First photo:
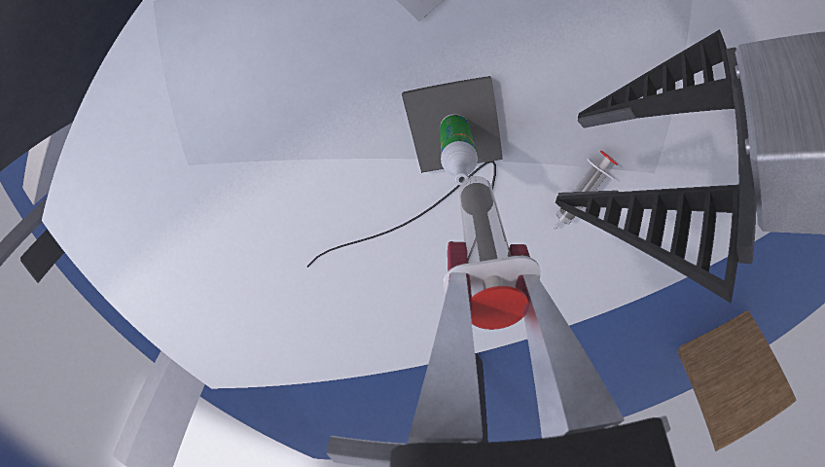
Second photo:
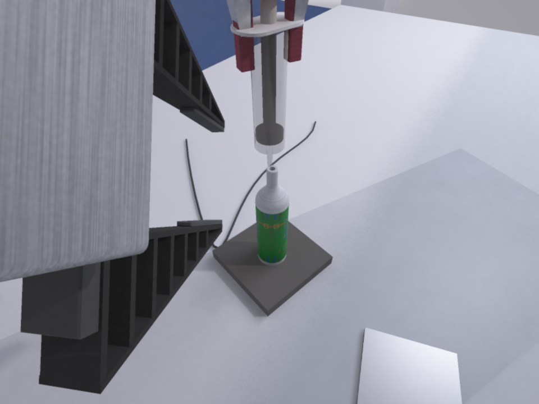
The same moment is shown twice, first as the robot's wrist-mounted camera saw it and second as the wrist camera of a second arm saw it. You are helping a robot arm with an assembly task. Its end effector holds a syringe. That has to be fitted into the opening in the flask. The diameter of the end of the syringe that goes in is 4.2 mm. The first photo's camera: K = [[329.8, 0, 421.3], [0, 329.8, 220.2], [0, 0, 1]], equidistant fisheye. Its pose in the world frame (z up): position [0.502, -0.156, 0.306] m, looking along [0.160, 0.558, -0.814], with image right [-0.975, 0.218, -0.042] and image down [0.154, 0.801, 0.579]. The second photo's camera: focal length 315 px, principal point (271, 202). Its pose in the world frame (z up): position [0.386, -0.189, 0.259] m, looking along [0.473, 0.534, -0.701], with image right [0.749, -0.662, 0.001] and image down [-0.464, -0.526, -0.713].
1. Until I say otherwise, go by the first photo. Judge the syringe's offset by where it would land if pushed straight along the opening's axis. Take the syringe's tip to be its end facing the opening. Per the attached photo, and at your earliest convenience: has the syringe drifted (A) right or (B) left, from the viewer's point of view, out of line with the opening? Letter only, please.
A
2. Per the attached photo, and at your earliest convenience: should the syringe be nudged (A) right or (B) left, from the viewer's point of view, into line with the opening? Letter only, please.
B
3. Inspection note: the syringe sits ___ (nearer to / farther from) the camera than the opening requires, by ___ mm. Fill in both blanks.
Nearer to, 5.2 mm
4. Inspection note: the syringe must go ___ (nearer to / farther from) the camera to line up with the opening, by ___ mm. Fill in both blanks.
Farther from, 5.2 mm
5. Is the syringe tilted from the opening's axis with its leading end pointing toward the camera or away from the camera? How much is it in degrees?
0 degrees
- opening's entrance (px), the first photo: (462, 179)
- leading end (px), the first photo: (472, 178)
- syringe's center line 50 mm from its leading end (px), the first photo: (482, 225)
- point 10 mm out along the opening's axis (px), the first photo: (463, 187)
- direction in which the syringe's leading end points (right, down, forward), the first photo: [0.03, -0.57, 0.82]
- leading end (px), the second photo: (269, 165)
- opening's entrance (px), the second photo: (272, 168)
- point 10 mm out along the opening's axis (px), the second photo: (272, 157)
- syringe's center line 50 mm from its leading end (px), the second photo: (269, 97)
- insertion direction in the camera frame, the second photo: [0.00, 0.71, 0.70]
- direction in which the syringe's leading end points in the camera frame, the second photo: [0.00, 0.71, 0.71]
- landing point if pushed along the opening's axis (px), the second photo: (269, 175)
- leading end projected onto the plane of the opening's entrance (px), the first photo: (471, 171)
